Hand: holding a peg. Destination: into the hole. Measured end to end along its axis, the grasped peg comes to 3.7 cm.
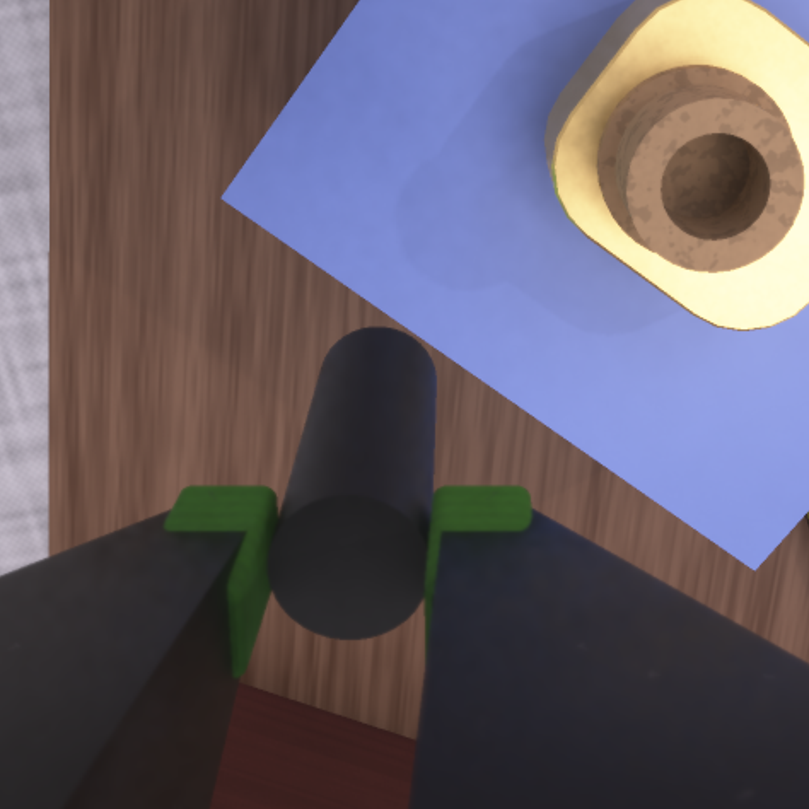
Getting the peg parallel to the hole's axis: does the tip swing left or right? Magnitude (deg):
1° right

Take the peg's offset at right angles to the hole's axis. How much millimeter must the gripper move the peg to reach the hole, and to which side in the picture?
40.0 mm to the right

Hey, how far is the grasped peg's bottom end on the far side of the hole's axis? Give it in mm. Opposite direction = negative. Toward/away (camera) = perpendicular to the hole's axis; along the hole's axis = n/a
8.9

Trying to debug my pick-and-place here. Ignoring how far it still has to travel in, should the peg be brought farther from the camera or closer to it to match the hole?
Closer

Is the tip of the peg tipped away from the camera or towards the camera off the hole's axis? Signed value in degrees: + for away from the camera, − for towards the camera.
-1

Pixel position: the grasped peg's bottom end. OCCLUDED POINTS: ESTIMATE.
(378,381)

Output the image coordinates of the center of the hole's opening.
(715,187)

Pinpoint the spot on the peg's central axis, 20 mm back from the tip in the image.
(365,466)

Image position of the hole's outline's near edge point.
(707,134)

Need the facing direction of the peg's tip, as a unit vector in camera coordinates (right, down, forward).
[-0.02, -0.28, 0.96]

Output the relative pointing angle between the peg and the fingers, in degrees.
2

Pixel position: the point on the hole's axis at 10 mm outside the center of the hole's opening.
(732,207)

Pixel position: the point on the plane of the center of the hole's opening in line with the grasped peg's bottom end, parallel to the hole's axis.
(390,327)
